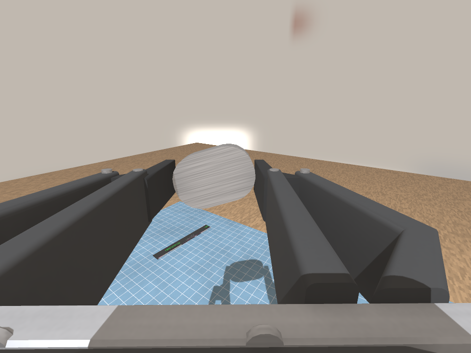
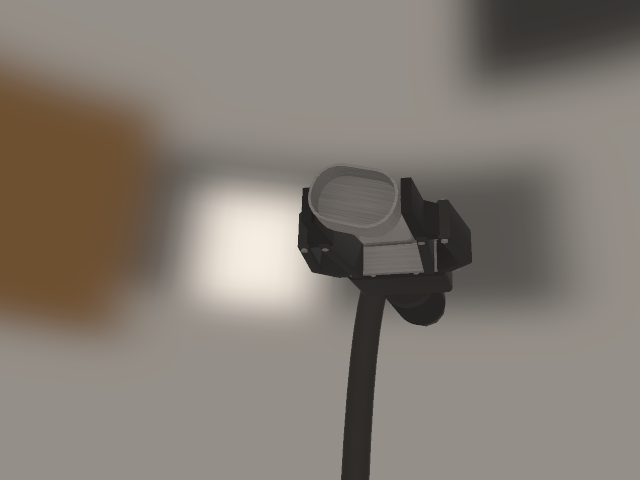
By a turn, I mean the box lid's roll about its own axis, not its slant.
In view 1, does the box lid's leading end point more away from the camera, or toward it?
away
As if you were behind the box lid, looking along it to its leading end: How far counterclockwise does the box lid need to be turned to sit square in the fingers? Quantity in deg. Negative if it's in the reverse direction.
-16.0
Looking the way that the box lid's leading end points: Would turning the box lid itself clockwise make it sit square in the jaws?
yes
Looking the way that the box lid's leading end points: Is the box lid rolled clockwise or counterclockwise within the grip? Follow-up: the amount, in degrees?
counterclockwise, 16.0 degrees
